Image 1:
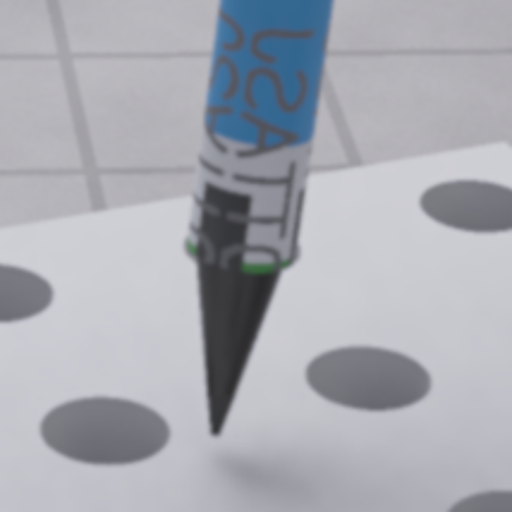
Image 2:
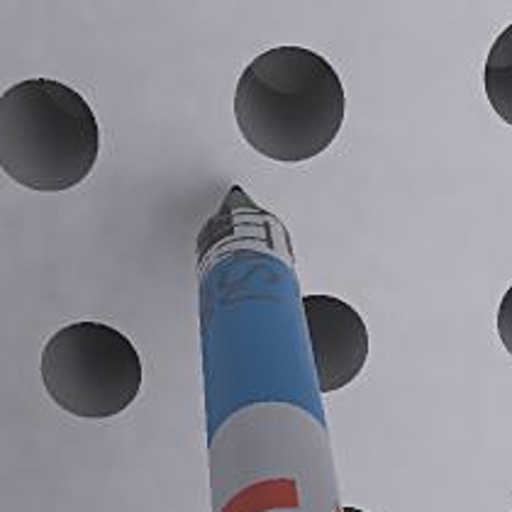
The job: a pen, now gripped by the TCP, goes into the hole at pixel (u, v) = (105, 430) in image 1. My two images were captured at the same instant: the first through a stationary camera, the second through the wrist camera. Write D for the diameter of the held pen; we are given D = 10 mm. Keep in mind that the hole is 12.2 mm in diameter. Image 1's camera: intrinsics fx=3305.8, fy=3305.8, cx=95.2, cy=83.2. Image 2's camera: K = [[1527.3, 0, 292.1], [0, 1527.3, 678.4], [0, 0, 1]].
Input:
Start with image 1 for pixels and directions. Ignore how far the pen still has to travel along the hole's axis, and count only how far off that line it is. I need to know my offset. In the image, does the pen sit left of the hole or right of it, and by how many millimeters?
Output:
Right of it, 10 mm

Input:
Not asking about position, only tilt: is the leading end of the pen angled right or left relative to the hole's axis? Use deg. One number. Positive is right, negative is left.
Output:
-4

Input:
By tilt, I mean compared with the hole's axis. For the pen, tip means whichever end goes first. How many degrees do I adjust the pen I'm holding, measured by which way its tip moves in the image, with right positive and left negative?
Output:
4°

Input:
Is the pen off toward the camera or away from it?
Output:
toward

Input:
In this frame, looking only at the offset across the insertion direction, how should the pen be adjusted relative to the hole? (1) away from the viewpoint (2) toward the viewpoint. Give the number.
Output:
1

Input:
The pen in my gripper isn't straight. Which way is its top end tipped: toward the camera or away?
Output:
Away from the camera.

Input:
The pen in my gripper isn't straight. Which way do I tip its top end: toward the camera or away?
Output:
Toward the camera.
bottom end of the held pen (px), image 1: (215, 434)
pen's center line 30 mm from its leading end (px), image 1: (258, 129)
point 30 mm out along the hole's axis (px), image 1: (118, 141)
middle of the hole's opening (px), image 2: (289, 105)
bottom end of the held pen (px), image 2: (235, 189)
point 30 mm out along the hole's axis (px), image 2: (287, 170)
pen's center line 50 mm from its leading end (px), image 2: (262, 394)
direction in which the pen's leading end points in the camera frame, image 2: [-0.08, -0.61, 0.79]
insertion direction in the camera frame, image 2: [0.01, -0.52, 0.85]
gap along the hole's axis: 2 mm
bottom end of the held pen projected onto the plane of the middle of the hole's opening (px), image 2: (236, 184)
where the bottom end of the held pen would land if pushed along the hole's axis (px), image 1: (214, 452)

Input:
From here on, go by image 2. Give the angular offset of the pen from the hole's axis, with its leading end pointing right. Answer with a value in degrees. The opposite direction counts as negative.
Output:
-5

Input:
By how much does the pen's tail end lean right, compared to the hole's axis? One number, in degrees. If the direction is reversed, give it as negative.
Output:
5
